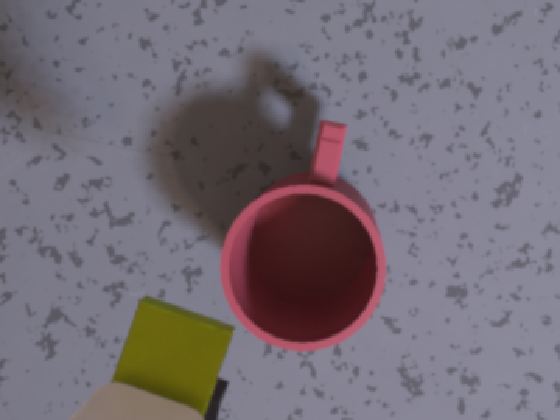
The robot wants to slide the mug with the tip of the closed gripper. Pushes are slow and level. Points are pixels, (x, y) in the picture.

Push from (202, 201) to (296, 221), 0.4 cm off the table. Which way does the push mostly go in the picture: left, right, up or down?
right

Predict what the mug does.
It slides along with almost no turn.
